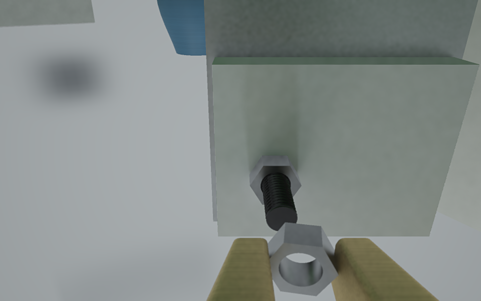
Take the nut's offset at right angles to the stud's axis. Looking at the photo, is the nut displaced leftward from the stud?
No

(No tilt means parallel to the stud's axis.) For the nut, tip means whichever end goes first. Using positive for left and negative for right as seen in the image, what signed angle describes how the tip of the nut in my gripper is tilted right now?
-10°

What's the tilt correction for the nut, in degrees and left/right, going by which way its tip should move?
10° left

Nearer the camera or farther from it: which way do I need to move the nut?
Nearer the camera.

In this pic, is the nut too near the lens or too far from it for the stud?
Too far
